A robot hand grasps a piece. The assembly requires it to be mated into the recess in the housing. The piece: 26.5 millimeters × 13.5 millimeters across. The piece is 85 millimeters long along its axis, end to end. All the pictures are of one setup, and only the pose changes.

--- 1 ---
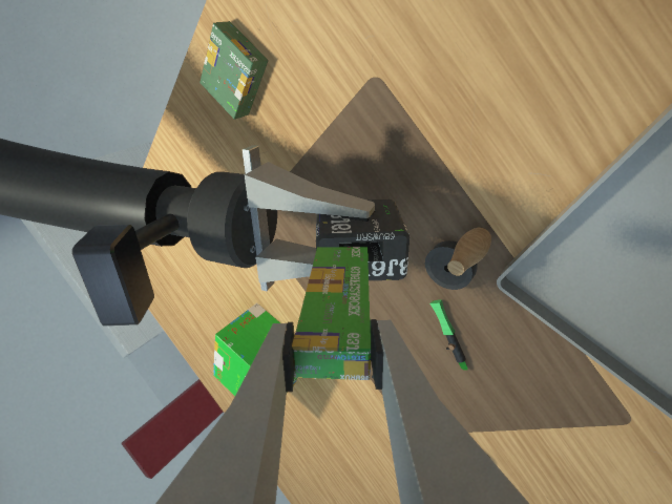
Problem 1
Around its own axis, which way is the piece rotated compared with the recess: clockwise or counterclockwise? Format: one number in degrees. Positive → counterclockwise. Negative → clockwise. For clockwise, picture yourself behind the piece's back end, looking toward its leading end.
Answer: 0

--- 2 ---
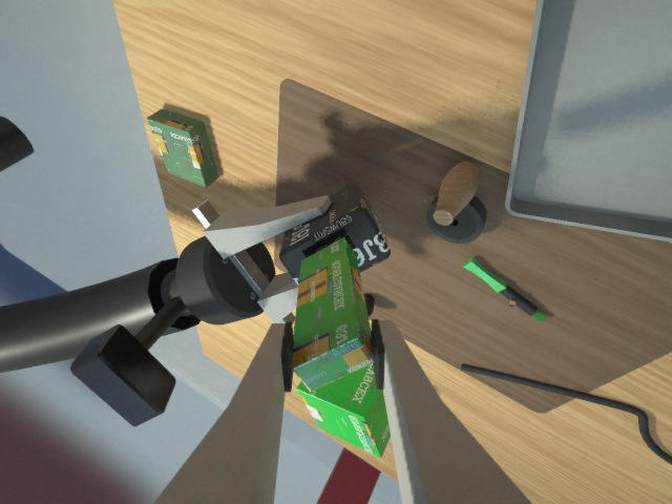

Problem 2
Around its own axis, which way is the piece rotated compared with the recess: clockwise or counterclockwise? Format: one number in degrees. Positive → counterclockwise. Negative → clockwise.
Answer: 0

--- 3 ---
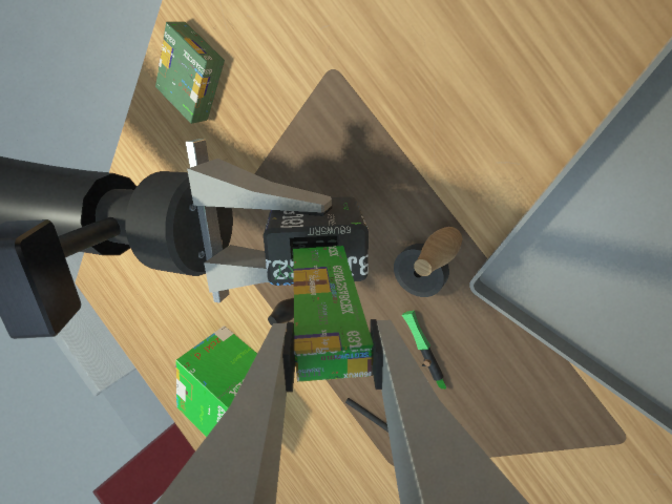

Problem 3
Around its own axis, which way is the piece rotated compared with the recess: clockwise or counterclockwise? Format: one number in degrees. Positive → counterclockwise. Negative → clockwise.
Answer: 0

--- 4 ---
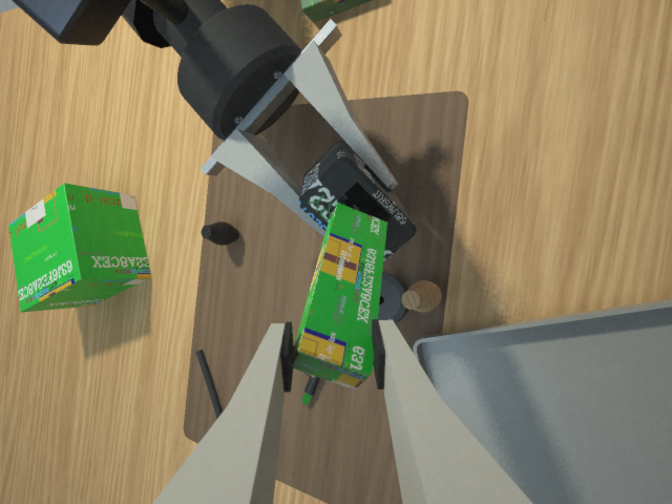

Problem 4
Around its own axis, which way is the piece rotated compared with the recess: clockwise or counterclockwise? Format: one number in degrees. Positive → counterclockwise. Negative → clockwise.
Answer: 24

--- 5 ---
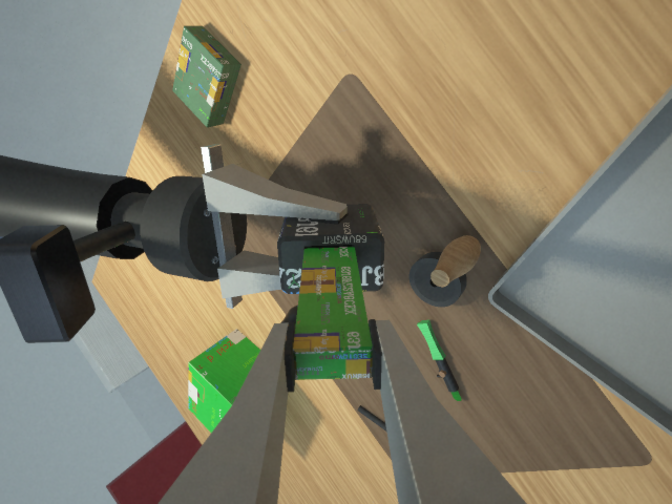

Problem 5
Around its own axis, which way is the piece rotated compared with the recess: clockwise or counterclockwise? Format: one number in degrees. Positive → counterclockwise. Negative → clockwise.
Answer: 0

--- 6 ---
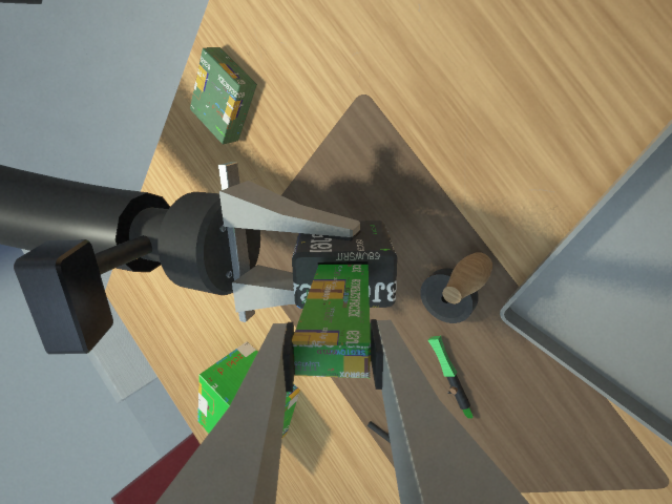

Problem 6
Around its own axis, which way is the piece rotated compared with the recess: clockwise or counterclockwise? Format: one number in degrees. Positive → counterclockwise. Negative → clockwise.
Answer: 0

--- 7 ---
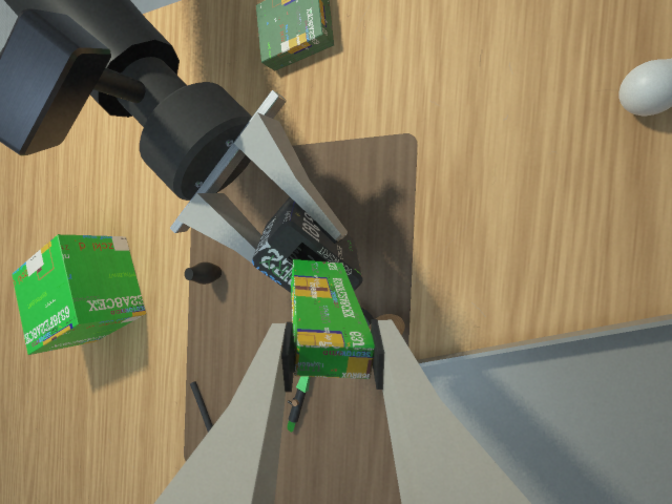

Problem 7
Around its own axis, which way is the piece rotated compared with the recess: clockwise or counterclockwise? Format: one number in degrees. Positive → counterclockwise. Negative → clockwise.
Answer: 34

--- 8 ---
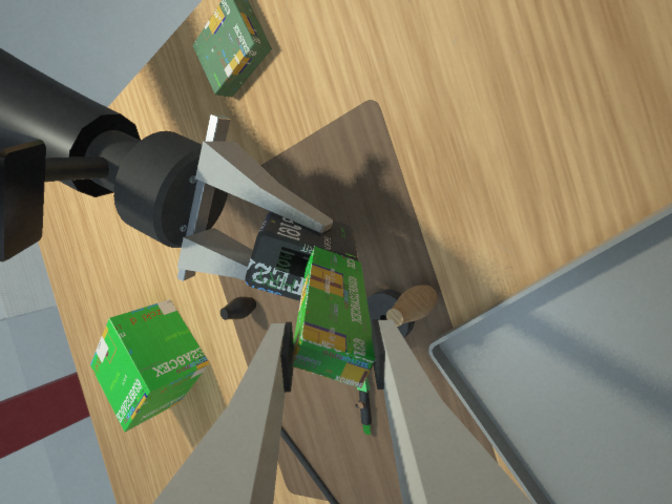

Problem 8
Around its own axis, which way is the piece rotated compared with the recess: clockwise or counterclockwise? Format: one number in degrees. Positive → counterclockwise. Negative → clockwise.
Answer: -2
